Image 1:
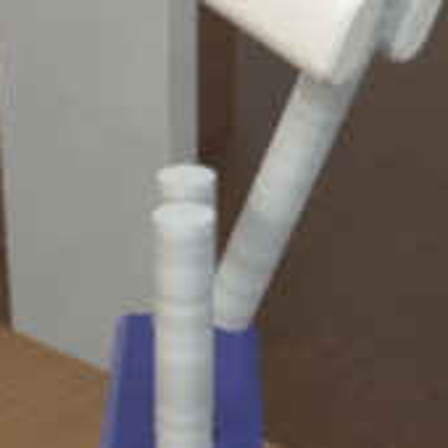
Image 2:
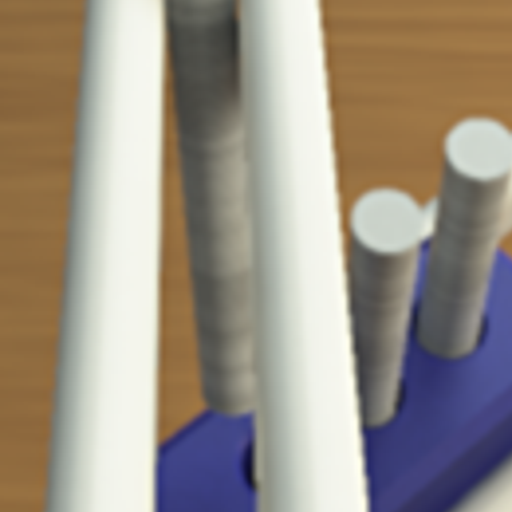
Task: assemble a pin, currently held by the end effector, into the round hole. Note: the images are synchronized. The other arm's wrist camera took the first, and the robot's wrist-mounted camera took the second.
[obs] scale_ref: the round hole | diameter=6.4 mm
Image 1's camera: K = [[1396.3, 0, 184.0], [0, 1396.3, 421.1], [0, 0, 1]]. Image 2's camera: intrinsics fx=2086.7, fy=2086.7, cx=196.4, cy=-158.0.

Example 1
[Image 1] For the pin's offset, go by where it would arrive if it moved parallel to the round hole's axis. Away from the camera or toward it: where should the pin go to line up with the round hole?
Toward it
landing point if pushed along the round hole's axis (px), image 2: (232,436)

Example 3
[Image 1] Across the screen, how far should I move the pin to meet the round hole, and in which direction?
4 mm to the left

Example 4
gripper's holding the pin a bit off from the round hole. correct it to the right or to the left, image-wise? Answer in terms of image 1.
to the left
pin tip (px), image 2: (234,391)
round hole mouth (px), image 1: (187,386)
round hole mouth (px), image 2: (276,462)
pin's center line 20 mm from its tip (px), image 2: (218,206)
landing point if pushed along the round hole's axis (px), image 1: (225,381)

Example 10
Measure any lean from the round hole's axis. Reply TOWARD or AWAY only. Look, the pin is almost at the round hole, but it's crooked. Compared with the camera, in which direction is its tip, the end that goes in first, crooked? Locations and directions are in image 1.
AWAY

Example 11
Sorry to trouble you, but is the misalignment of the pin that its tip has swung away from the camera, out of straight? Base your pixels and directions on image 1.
Yes
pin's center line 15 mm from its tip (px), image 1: (273,207)

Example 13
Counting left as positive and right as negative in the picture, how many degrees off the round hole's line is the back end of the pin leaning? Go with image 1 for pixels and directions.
-19°

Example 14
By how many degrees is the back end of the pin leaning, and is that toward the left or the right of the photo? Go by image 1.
19°, toward the right.
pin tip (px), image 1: (226,314)
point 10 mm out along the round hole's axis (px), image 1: (187,309)
